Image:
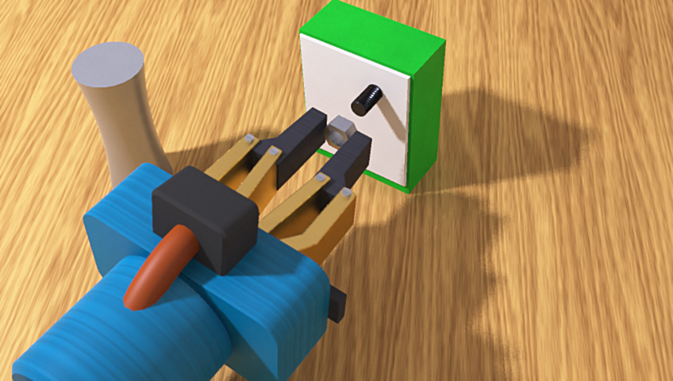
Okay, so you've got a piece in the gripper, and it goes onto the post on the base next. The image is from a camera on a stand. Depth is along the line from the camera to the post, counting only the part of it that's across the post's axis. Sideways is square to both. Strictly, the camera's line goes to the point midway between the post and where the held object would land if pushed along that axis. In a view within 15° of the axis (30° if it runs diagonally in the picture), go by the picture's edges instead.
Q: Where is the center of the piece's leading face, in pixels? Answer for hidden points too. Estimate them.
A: (345, 128)

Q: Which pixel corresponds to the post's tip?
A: (357, 109)

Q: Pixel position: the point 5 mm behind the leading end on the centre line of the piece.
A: (340, 134)

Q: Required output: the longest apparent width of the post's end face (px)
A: 18

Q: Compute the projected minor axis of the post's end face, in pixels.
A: 11

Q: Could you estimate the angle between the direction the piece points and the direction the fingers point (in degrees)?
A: 1

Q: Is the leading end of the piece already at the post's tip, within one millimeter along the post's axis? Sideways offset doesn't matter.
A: no

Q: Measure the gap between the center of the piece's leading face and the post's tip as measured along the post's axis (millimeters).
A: 13.2

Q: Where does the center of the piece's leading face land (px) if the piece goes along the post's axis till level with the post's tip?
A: (359, 114)

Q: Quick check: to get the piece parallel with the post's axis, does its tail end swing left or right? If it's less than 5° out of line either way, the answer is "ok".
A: ok

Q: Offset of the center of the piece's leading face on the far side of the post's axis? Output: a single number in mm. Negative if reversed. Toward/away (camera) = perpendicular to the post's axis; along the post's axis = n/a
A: 1.9

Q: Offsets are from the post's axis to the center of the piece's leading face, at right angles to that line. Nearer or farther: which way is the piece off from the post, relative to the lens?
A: Farther
